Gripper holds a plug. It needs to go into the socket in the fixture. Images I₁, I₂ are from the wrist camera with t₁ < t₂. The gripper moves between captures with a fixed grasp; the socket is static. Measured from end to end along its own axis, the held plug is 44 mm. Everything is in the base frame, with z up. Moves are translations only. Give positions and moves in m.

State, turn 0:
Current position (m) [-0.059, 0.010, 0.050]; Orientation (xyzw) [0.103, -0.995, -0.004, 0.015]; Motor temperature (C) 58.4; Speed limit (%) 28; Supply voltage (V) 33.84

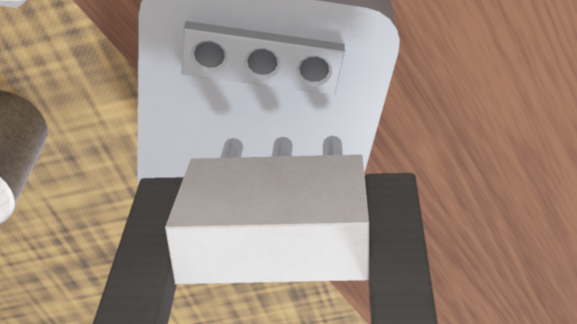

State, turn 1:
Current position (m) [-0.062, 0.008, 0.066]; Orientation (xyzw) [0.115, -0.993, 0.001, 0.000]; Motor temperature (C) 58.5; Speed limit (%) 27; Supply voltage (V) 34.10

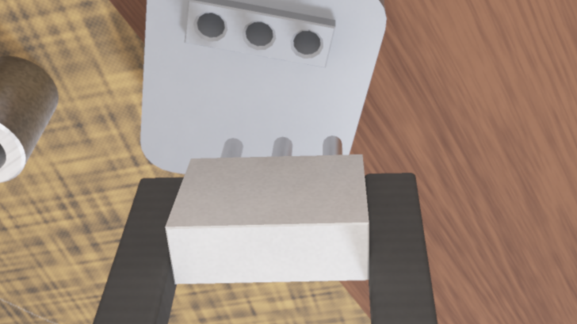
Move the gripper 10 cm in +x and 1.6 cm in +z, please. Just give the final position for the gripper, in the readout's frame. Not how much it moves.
[0.038, 0.008, 0.082]
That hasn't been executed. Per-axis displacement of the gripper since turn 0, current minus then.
[-0.003, -0.002, 0.016]
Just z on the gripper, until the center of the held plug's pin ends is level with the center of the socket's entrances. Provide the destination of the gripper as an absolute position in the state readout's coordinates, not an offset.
[-0.062, 0.008, 0.047]
